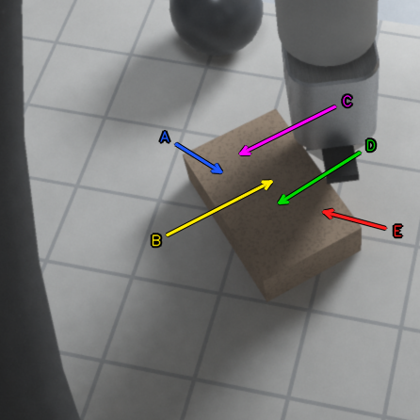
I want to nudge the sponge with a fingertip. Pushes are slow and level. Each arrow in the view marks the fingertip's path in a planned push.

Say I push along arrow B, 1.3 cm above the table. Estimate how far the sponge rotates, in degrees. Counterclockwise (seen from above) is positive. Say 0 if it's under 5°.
-33
